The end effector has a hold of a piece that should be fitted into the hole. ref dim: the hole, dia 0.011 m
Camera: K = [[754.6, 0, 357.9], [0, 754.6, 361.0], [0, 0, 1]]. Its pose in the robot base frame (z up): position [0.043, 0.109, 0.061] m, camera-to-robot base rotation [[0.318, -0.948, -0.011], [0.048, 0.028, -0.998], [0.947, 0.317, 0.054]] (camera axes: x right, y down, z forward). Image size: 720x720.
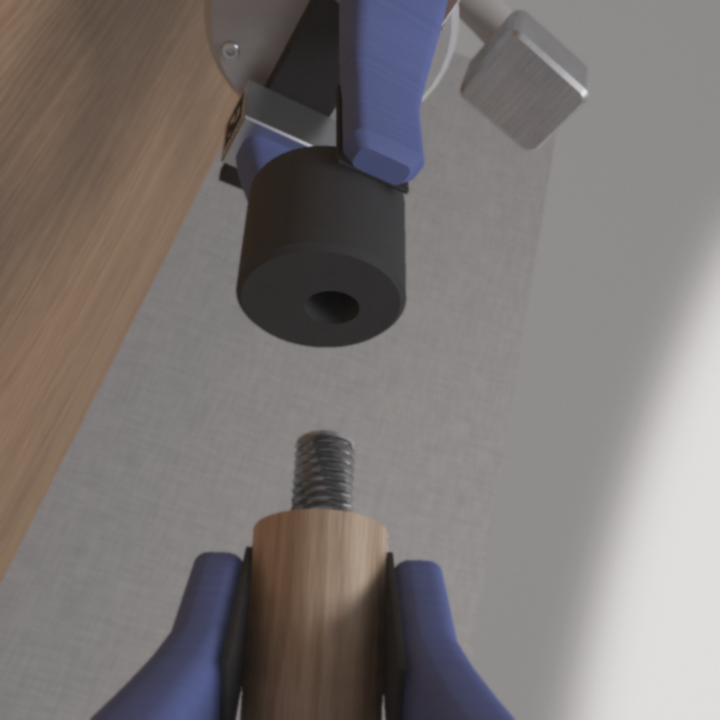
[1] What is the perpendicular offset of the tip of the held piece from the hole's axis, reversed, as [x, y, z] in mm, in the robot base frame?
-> [-4.0, -6.1, 1.2]
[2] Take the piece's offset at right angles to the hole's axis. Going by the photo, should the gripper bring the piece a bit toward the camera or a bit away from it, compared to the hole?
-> A bit away from the camera, 7.4 mm.
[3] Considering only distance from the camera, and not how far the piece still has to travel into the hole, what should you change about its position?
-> Move it farther from the camera
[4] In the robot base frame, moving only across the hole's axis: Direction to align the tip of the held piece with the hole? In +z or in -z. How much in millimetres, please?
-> 1.2 mm +z
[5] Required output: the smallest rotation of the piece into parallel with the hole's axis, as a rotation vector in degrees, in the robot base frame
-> [0, 0, 0]
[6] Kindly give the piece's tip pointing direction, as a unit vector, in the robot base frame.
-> [0.80, -0.56, -0.22]
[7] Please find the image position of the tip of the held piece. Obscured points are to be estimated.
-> [325, 442]
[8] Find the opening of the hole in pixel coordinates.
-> [332, 308]
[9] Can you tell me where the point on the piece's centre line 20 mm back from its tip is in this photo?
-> [319, 561]
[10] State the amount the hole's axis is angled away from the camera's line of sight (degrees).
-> 53
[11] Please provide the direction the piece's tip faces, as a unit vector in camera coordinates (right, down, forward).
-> [0.02, -0.84, 0.54]
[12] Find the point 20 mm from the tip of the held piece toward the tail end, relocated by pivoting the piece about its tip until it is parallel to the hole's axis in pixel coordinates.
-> [319, 561]
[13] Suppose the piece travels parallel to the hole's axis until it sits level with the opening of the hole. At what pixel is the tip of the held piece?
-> [333, 284]
